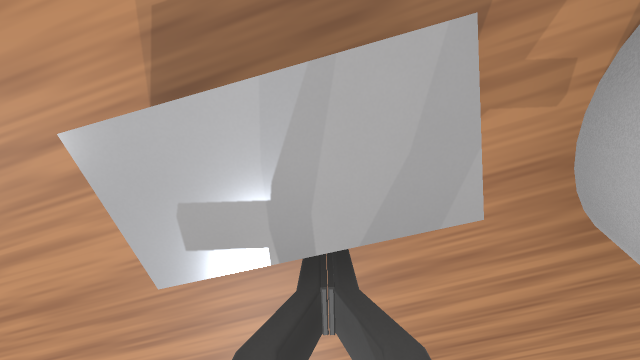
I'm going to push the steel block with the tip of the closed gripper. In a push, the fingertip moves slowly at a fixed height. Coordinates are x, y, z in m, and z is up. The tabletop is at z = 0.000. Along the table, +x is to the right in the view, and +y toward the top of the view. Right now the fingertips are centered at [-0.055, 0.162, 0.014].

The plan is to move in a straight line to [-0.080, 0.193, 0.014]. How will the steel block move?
It slides, and turns clockwise by about 20° (seen from above).
